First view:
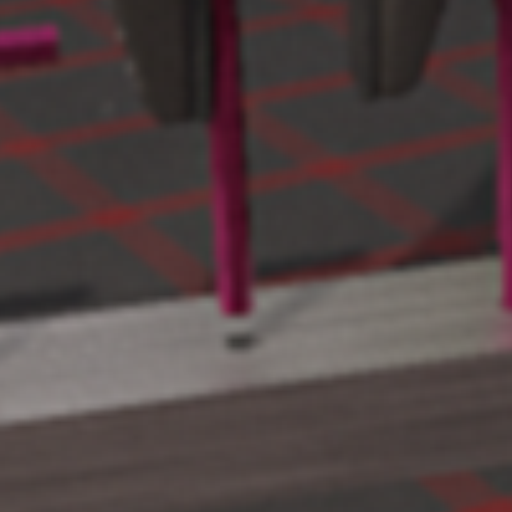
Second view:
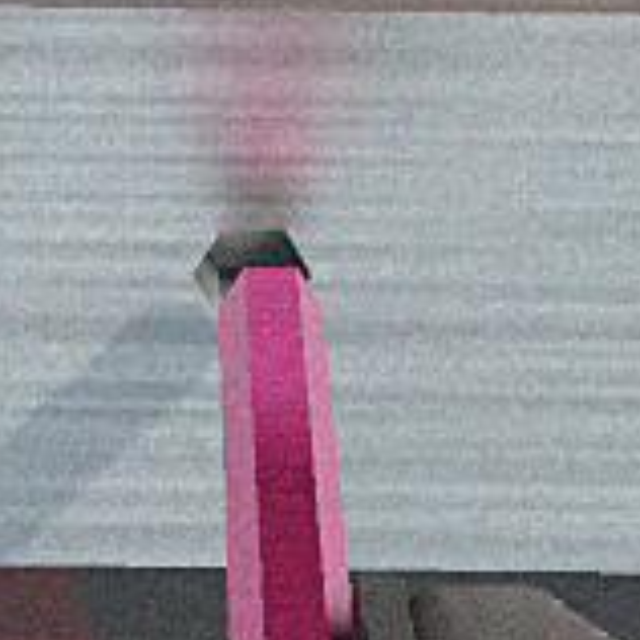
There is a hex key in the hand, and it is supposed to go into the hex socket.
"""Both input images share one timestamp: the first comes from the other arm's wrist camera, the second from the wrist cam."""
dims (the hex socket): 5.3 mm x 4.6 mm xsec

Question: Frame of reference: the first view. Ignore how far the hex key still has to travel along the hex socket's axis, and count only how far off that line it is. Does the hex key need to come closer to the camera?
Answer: No.
